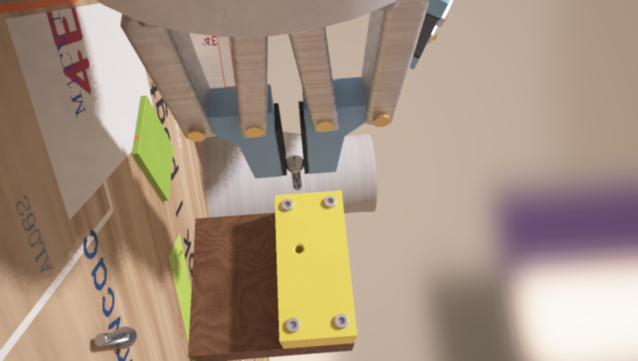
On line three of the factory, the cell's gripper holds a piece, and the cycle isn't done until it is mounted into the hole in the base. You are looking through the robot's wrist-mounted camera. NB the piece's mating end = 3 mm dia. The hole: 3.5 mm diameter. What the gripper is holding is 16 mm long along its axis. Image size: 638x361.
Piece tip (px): [297, 186]
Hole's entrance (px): [298, 248]
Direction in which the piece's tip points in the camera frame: [0.02, 0.50, 0.87]
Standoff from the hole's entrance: 42.3 mm
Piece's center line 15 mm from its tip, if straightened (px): [295, 165]
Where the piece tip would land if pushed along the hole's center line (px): [303, 232]
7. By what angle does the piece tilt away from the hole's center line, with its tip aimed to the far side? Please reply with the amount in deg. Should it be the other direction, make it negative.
-2.1
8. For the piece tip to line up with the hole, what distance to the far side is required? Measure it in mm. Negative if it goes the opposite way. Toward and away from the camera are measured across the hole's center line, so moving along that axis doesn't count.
-7.0
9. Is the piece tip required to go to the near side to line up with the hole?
Yes
